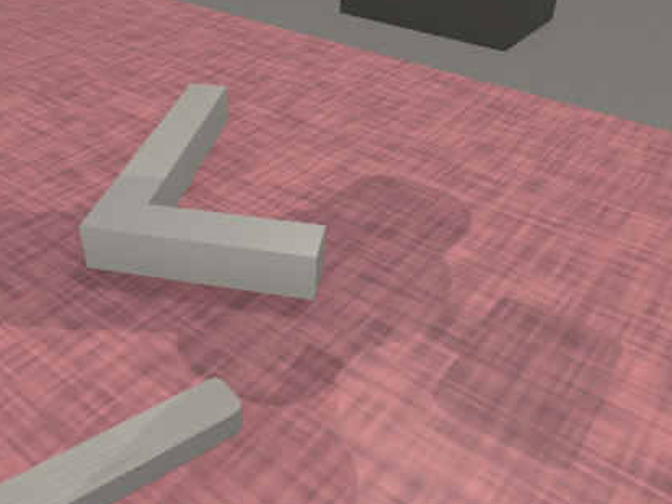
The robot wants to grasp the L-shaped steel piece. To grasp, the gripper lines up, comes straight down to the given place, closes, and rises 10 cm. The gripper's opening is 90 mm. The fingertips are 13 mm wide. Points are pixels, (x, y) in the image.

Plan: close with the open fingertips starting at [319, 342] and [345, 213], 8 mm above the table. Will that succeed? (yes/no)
no
